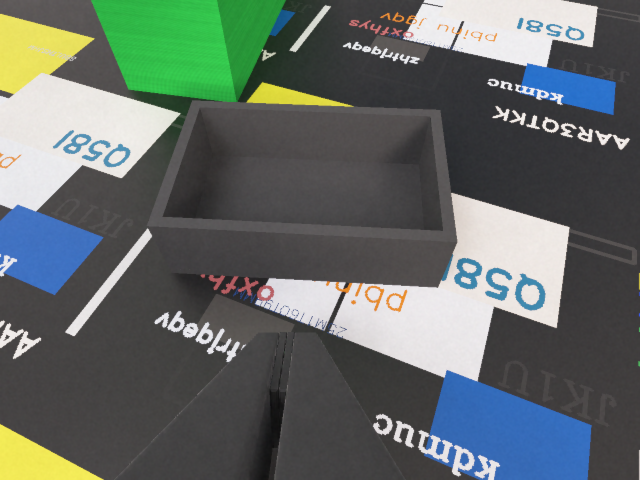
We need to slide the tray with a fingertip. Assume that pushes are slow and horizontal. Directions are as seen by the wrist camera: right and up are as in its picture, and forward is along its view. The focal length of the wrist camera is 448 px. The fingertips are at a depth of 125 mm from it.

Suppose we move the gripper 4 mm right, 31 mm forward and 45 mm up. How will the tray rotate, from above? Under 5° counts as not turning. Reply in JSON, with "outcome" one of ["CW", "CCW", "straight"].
{"outcome": "straight"}

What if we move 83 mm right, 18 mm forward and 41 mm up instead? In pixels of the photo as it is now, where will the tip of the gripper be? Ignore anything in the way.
[550, 215]

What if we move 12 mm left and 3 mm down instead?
[244, 369]

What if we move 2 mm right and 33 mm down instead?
[293, 474]
